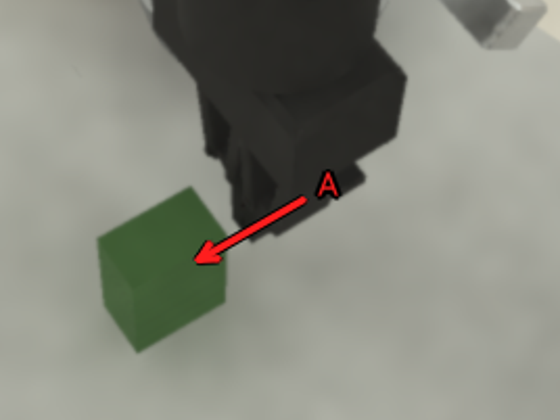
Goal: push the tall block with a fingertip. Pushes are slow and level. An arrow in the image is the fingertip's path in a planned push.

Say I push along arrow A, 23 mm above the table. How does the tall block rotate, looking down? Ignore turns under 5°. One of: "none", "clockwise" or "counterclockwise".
none
